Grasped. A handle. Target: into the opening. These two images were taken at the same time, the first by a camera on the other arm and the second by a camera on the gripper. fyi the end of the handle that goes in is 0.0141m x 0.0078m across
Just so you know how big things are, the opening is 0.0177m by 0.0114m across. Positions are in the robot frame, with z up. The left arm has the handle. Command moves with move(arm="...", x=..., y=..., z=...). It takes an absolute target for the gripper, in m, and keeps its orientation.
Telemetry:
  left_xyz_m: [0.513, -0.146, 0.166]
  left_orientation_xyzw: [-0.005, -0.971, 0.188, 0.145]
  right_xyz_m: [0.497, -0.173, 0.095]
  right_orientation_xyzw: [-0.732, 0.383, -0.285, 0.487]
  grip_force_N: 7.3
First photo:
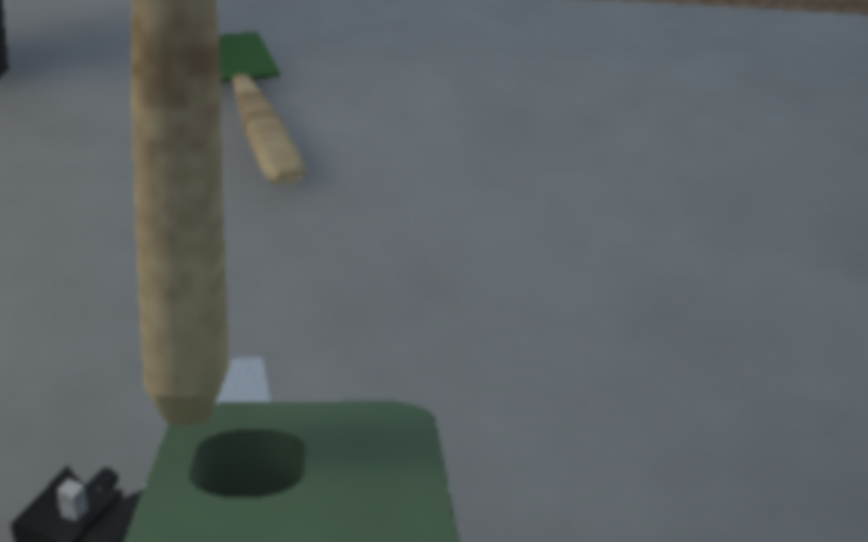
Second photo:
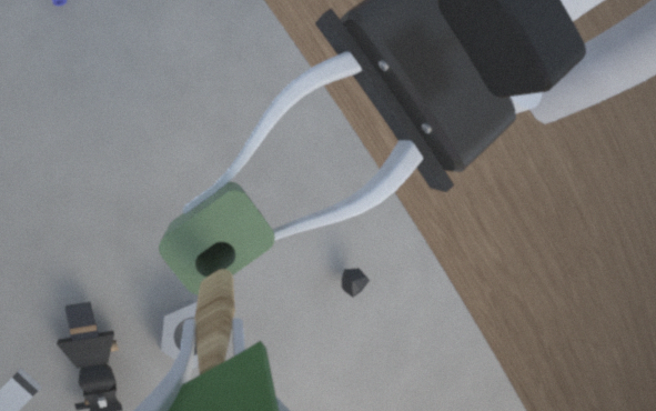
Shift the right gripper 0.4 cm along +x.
move(arm="right", x=0.501, y=-0.173, z=0.095)
